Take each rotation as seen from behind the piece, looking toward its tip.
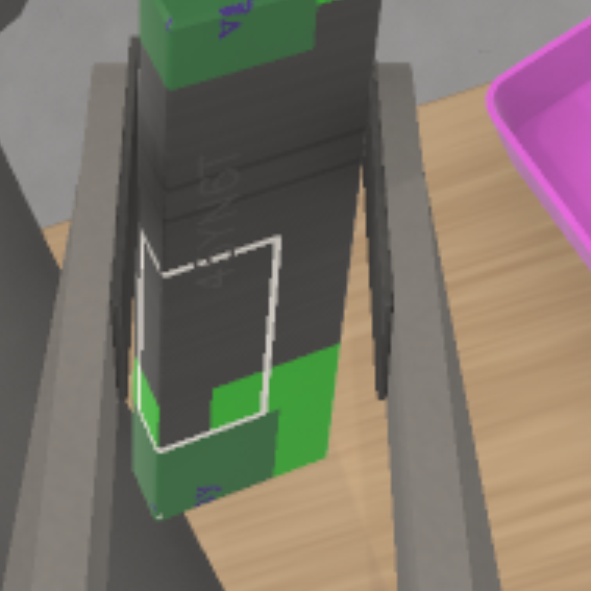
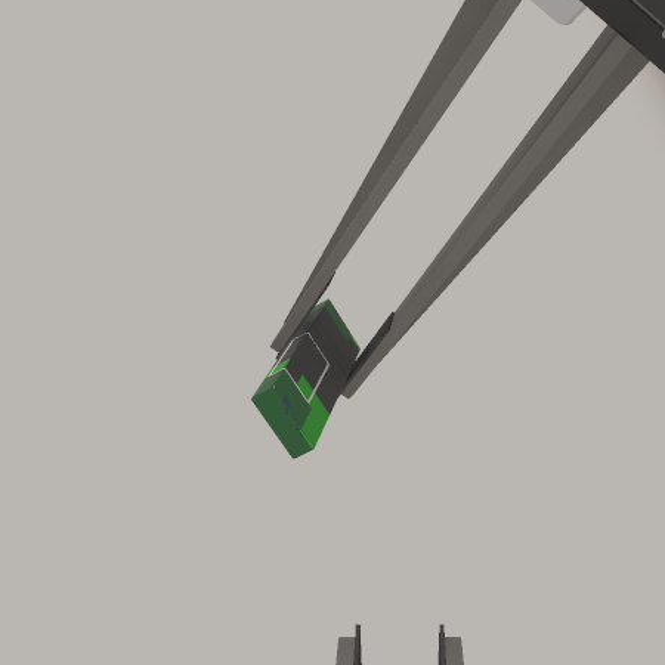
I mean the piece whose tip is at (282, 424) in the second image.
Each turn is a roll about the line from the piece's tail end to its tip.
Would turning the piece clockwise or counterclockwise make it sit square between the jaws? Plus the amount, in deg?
24° clockwise
